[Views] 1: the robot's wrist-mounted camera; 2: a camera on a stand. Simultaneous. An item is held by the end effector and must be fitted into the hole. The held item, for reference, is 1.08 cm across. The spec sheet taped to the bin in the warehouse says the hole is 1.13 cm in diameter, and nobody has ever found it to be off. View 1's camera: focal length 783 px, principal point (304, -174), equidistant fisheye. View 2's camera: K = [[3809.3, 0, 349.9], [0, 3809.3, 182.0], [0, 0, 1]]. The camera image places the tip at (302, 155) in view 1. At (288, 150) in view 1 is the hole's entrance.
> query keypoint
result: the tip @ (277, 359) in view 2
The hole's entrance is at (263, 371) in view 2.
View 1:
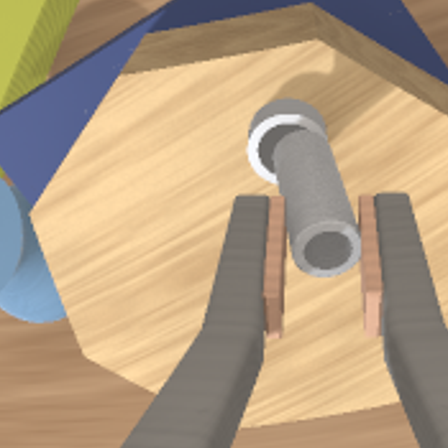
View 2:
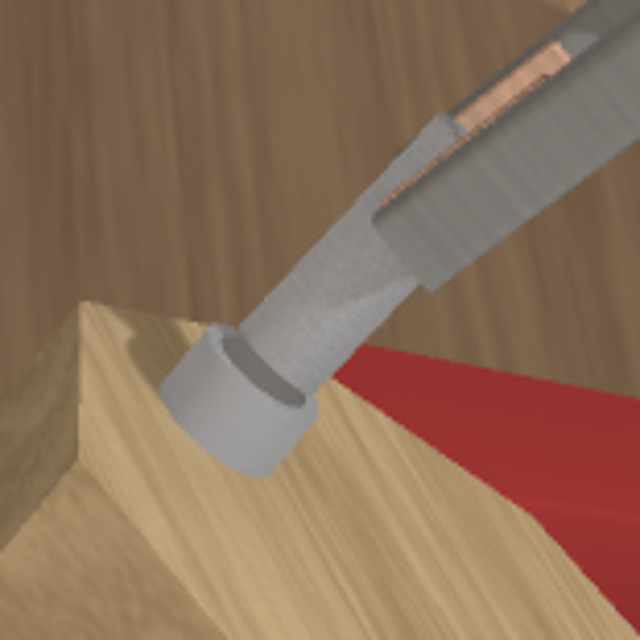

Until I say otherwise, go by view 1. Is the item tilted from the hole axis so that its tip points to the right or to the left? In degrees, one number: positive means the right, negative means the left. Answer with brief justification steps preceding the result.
Tip at (302, 155)
30 mm back along its center line: (326, 245)
If it were straight, that would be at (308, 235)
The difference has a component of 17.6 px to the right
At about 6.74 px/mm, that's 17.6 / 6.74 = 2.6 mm
Its tail end leans asin(2.6 / 30) = 5° that way, so its tip points to the left
Answer: -5

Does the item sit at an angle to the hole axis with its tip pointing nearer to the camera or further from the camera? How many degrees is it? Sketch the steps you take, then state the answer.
If it were straight, the item would be seen about 24° from end-on
It's seen about 29° from end-on
Its tail end leans 29 - 24 = 5° further from the camera, so its tip points nearer to the camera
Answer: 5 degrees nearer

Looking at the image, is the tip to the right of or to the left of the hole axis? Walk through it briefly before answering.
Tip at (302, 155), hole at (288, 150)
Gap along the axis ≈ 1.2 mm
Pushed straight in, it lands at (302, 153)
Its miss has a component of 13.7 px to the right
Scale that way ≈ 5.42 px/mm
Offset = 13.7 / 5.42 = 2.5 mm
Answer: right

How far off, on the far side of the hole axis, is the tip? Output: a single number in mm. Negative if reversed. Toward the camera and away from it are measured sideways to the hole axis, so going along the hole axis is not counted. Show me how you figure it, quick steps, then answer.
View 1: tip at (302, 155), hole at (288, 150)
View 2: tip at (277, 359), hole at (263, 371)
Let g be the gap along the axis, d the offset away from view 1's camera, and s the offset to the right in view 1
s ≈ 2.5 mm
In view 1 it looks 1.0 mm out along the axis: 0.41 g + 0.91 d - 0.02 s = 1.0
In view 2 it looks 2.0 mm out along the axis: 0.95 g + 0.04 d + 0.3 s = 2.0
Solving: g = 1.3 mm, d = 0.6 mm
Answer: 0.6

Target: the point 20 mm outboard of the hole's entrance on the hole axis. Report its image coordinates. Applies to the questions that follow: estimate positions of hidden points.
(290, 199)

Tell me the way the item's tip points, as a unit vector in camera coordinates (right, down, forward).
[-0.12, -0.07, 0.99]

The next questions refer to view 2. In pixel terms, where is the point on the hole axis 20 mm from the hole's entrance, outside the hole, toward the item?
(379, 232)

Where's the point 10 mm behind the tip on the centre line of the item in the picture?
(340, 292)

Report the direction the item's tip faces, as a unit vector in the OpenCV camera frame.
[-0.67, 0.72, 0.16]

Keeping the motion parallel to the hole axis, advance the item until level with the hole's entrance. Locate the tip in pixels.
(270, 367)

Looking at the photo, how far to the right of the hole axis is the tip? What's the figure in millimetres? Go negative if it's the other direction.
0.3
